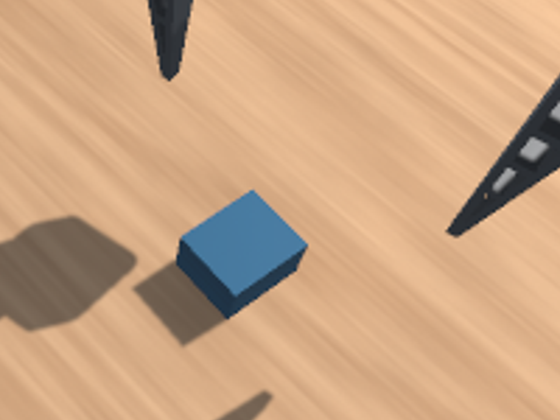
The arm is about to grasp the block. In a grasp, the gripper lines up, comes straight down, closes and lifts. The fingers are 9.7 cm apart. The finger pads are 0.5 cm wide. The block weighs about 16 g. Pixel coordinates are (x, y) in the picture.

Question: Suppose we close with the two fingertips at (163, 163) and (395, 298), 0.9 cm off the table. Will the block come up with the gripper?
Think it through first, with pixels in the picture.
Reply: Way in: clear.
The fingers overlap it by 0.9 cm from their tips.
They meet a corner or a slope.
That's too steep for friction to hold.
Answer: No.
